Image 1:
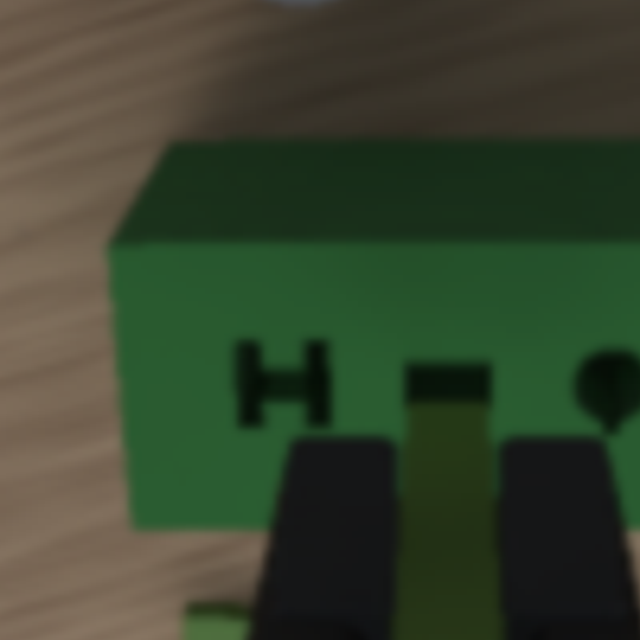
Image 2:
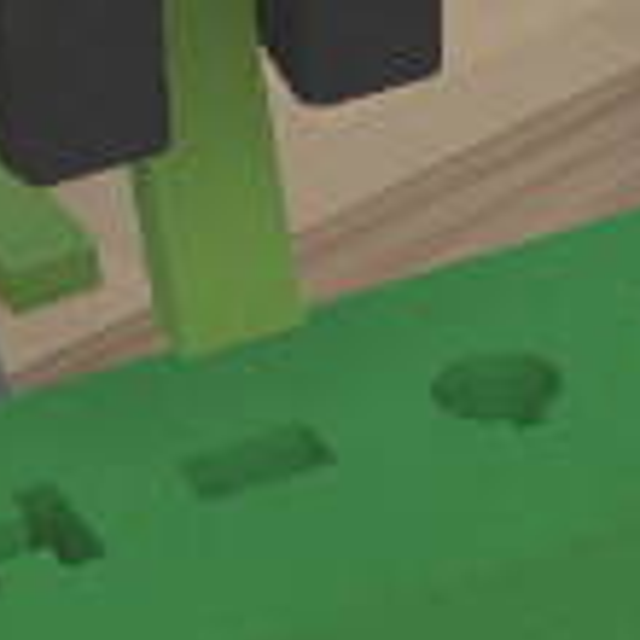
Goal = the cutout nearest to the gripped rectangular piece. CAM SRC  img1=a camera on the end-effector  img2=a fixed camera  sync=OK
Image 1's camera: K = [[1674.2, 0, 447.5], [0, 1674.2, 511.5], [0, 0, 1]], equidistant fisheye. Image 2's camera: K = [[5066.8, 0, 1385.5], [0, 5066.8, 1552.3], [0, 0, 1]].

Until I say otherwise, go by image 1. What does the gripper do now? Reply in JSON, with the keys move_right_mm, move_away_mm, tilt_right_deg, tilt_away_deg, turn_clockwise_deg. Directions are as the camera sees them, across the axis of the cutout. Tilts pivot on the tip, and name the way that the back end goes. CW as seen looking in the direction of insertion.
{"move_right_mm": 0.0, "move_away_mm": 0.0, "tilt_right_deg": 0, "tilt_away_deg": 0, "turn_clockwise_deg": 0}
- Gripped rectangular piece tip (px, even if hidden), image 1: (447, 423)
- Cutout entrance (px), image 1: (447, 385)
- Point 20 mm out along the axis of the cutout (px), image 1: (447, 464)
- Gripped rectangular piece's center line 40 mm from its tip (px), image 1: (447, 622)
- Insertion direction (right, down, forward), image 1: [0.00, -0.46, 0.89]
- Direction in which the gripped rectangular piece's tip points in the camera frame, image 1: [0.00, -0.46, 0.89]
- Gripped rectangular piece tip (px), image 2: (232, 332)
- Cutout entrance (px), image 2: (255, 461)
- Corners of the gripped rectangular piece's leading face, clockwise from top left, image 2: (167, 335), (274, 303), (297, 329), (190, 362)
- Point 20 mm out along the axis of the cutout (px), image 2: (209, 199)
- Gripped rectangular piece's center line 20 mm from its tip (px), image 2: (184, 59)
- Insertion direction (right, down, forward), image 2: [-0.01, 0.71, 0.71]
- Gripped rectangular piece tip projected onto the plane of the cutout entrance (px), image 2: (255, 461)
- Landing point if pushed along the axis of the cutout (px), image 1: (447, 385)
